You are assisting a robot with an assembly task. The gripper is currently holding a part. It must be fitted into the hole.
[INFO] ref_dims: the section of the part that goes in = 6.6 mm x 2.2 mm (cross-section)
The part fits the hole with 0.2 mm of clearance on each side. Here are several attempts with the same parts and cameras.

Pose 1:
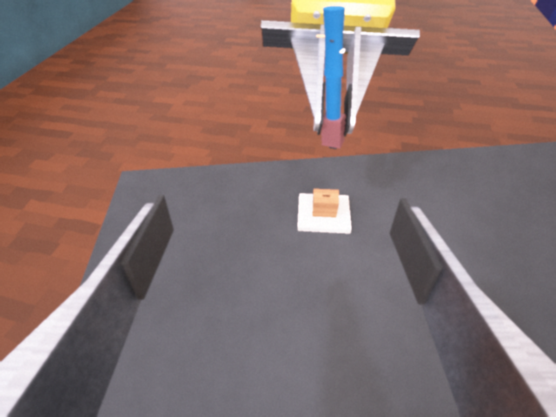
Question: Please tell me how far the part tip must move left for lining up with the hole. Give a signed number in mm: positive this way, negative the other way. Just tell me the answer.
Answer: -0.2

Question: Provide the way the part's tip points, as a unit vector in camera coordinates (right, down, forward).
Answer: [0.13, 0.63, 0.76]

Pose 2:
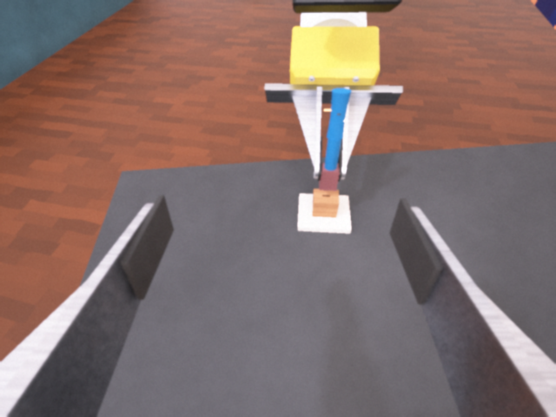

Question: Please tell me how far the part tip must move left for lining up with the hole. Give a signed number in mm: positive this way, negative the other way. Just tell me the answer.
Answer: 0.0

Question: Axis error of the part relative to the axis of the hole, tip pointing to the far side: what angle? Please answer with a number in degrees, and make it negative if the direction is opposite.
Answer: 0

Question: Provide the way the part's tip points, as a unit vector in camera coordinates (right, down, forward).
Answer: [0.03, 0.63, 0.78]

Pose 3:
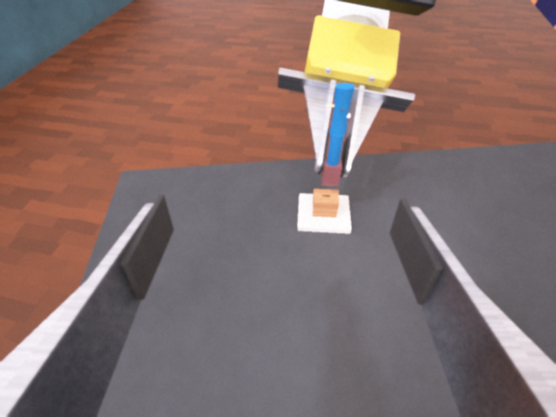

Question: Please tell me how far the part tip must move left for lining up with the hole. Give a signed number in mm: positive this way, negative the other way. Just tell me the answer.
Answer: 1.2

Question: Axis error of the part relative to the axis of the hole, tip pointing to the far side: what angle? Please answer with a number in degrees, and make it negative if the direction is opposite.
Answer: 3

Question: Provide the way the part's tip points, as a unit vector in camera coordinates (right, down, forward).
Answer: [0.04, 0.59, 0.81]
